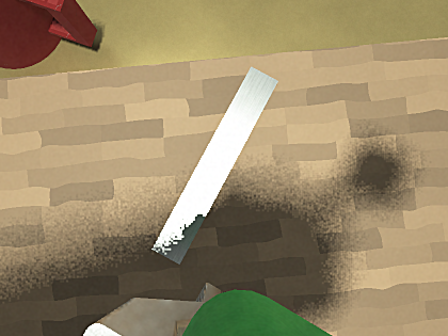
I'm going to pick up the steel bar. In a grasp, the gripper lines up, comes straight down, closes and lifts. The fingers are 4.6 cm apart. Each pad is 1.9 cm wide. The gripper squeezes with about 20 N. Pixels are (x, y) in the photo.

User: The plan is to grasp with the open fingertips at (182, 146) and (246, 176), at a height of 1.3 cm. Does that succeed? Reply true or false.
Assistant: true
